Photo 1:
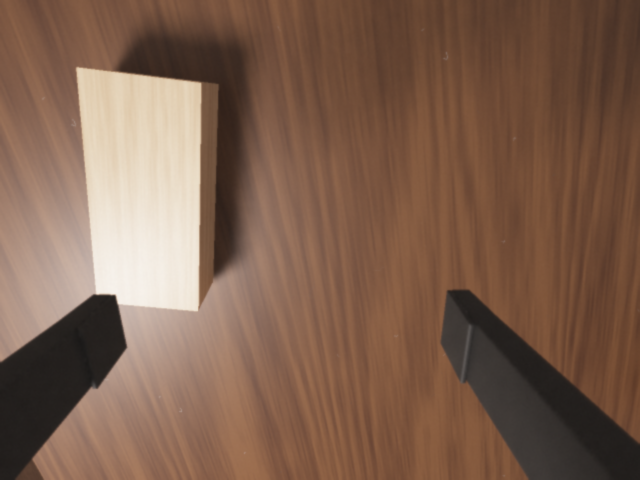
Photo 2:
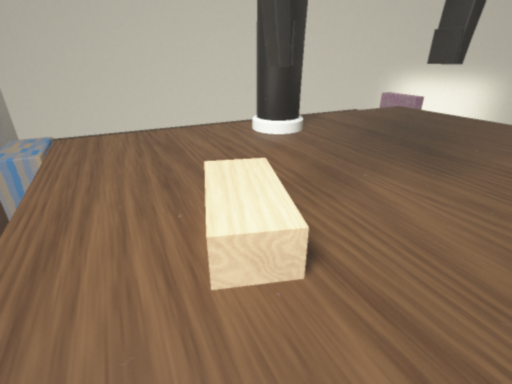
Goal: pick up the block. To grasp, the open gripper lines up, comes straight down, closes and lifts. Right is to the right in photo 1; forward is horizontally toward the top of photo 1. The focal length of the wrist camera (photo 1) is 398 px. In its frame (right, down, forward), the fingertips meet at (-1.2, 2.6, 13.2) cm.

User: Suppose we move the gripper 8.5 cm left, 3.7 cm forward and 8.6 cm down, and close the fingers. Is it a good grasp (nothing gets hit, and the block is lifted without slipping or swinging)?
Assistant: Yes.

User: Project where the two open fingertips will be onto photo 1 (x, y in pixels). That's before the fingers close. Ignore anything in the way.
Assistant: (12, 163) and (228, 161)

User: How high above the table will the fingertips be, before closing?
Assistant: 2.8 cm
